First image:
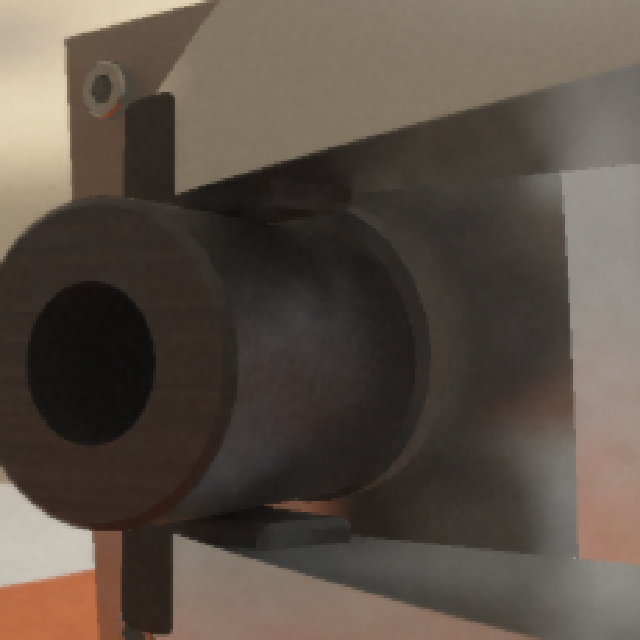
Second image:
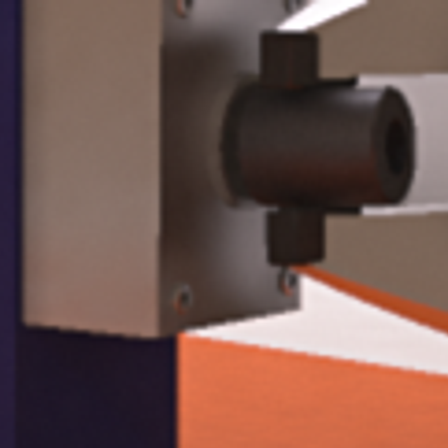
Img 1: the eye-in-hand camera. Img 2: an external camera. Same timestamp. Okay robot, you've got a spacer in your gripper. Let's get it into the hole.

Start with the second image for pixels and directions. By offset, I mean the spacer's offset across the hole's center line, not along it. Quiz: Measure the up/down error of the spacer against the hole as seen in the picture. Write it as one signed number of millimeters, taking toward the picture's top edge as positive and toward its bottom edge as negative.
-0.7 mm
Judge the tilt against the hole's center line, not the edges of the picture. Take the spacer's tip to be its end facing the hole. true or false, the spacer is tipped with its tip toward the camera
true
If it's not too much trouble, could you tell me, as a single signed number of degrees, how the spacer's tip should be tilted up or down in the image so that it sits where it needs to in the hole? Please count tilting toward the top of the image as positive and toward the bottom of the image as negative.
+5°
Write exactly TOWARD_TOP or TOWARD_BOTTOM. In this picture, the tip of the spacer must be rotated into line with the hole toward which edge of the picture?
TOWARD_TOP
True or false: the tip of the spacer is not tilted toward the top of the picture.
True
